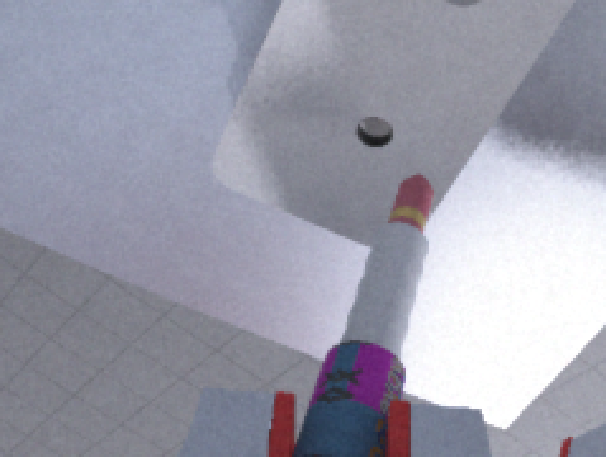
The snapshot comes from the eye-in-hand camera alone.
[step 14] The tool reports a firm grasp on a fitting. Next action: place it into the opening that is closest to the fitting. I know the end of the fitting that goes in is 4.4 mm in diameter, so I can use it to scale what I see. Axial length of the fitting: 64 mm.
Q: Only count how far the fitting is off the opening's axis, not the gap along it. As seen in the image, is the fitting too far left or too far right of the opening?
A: Too far right
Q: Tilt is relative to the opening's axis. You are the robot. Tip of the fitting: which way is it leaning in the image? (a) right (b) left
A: a
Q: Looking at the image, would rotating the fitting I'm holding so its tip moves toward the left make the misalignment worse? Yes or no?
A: No
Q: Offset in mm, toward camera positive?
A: -1 mm
